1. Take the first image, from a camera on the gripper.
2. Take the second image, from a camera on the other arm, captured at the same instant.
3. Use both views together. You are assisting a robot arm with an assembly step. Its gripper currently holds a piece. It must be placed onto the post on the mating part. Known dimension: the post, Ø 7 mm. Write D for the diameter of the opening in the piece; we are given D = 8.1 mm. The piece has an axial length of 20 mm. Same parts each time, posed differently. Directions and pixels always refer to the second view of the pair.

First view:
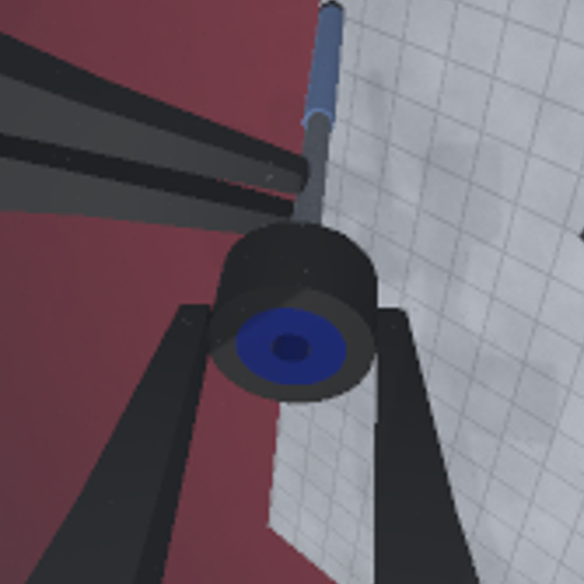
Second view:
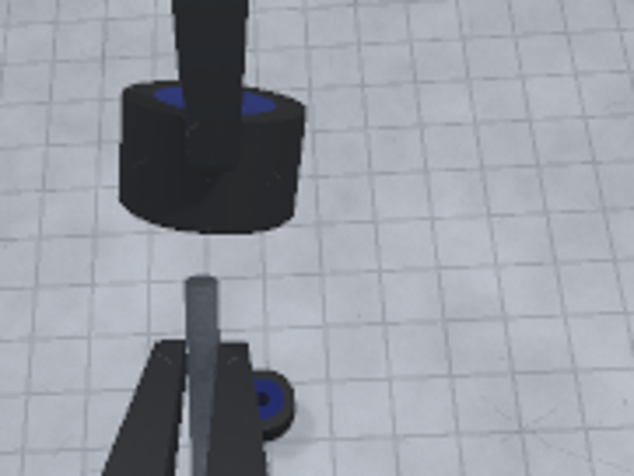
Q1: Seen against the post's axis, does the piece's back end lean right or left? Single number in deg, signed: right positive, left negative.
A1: 6
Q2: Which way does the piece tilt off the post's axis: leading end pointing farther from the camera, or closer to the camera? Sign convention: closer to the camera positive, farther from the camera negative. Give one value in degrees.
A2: -1
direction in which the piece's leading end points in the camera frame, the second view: [-0.10, 0.89, 0.45]
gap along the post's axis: 15.5 mm

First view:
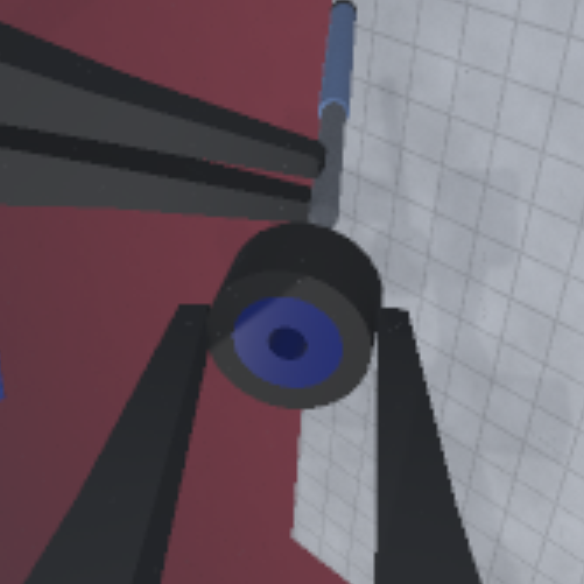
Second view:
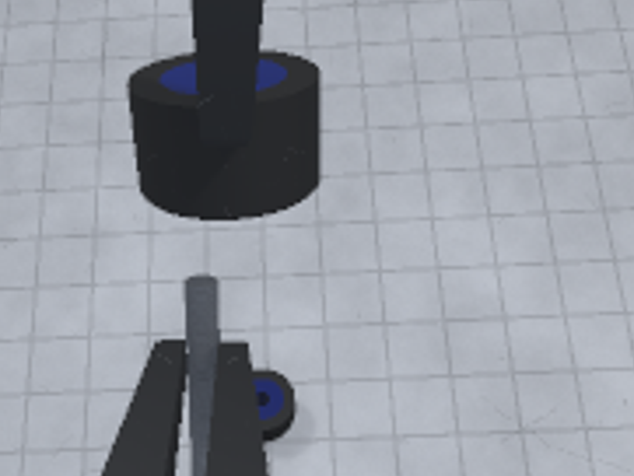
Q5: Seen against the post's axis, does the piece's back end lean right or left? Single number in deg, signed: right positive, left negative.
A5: -3
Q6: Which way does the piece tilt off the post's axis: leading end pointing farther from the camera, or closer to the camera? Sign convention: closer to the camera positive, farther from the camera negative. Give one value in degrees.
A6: -7
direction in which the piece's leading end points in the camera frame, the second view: [0.05, 0.84, 0.55]
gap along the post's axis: 20.5 mm

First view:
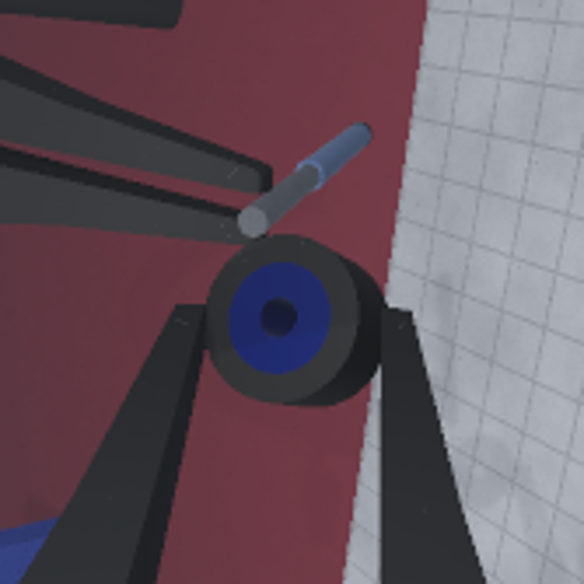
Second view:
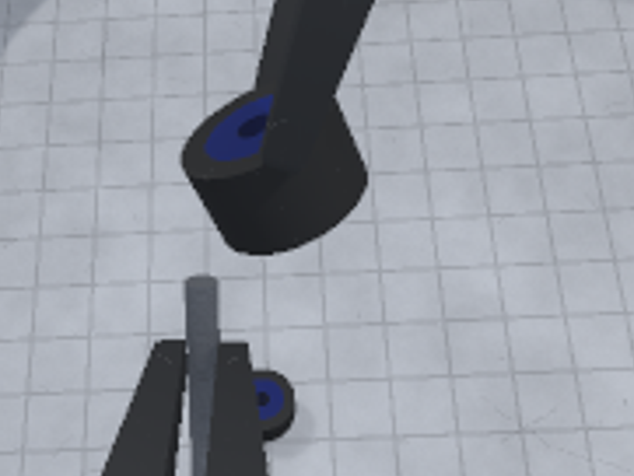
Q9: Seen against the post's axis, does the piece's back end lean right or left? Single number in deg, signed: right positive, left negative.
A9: -25
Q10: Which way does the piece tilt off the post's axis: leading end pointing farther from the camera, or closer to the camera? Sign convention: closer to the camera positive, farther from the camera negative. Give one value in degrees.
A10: -15
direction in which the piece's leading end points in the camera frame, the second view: [0.42, 0.68, 0.60]
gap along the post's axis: 10.0 mm

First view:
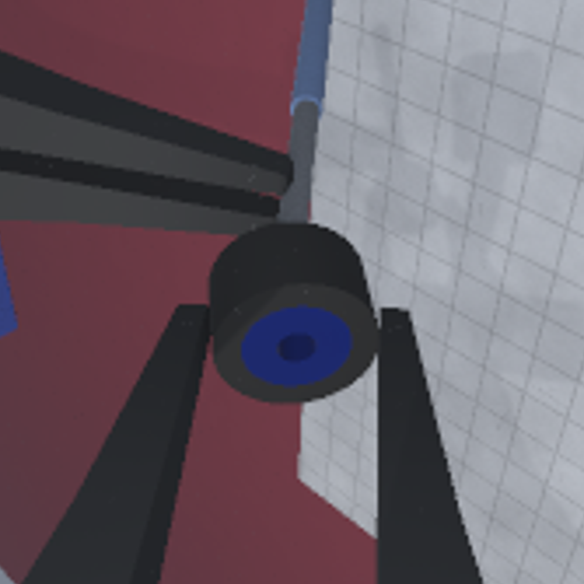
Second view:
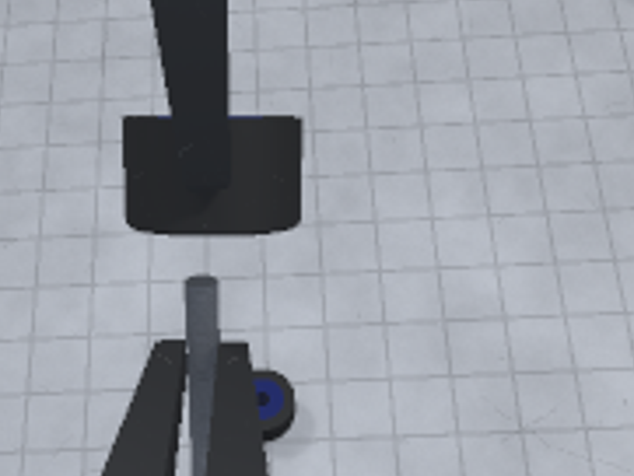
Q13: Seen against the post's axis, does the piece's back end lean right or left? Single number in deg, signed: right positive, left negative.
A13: 1
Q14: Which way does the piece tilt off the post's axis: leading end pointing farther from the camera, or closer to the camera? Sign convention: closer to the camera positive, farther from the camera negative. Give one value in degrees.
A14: 10
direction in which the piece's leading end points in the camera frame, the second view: [0.00, 0.96, 0.27]
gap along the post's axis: 11.8 mm

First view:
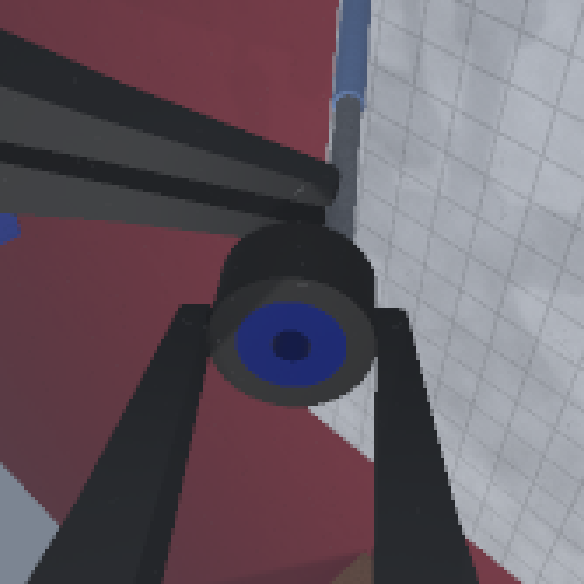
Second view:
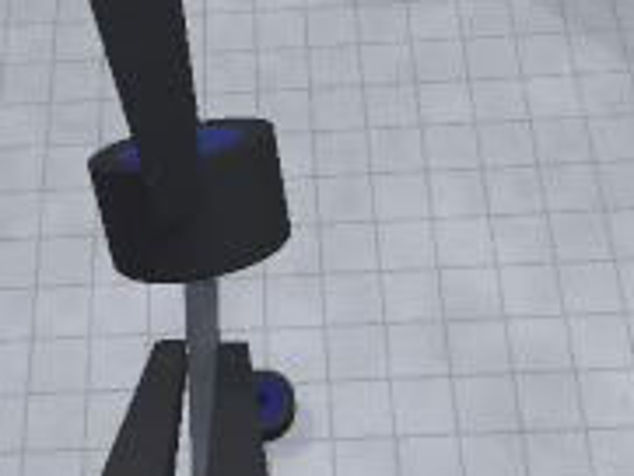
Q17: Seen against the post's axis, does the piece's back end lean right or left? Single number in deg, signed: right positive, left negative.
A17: -10
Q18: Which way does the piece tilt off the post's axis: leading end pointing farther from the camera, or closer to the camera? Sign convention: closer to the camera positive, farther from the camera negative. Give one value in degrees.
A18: 1
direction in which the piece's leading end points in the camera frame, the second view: [0.17, 0.89, 0.43]
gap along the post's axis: 9.5 mm
